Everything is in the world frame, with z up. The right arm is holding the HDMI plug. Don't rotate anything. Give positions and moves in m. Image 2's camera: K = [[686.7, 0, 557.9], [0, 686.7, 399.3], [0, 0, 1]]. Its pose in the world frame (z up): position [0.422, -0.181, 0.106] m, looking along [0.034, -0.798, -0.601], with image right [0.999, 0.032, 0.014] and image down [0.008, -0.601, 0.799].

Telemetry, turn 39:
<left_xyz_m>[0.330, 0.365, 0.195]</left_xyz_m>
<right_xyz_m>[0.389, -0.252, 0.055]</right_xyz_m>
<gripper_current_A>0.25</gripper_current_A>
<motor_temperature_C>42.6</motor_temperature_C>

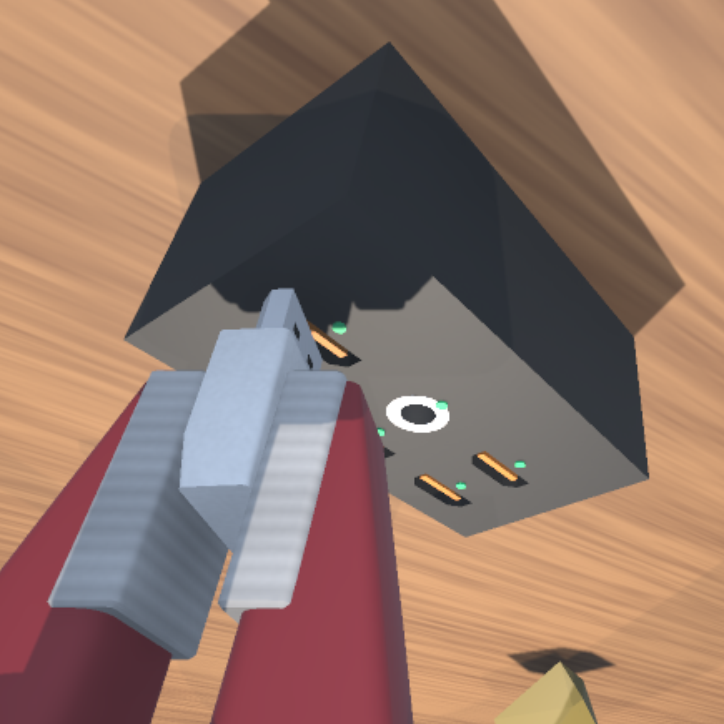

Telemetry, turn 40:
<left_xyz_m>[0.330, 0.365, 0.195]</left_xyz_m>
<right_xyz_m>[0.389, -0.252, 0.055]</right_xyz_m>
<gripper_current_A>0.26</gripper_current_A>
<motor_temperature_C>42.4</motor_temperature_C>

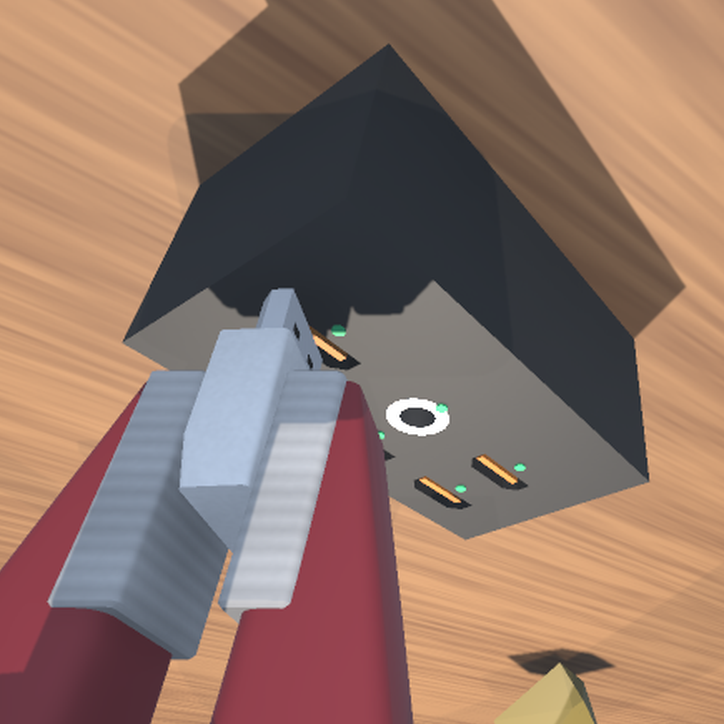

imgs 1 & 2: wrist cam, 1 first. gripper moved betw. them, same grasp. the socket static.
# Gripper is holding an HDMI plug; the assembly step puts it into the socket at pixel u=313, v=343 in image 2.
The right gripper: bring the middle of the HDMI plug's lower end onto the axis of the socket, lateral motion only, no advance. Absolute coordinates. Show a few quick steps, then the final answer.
Now at [0.389, -0.252, 0.055]
Move by [0.001, -0.006, 0.000]
x: 0.389 + 0.001 = 0.390
y: -0.252 - 0.006 = -0.258
z: 0.055 + 0.000 = 0.055
Answer: [0.390, -0.258, 0.055]
